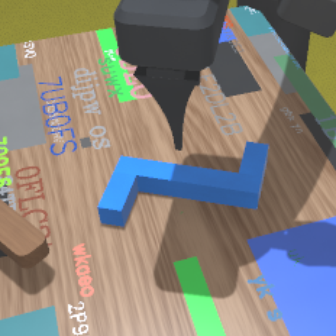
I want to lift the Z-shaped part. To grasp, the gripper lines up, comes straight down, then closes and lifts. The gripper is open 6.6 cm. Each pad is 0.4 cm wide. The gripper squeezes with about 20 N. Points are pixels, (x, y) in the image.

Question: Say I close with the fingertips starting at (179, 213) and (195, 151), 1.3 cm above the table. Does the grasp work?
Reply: Yes
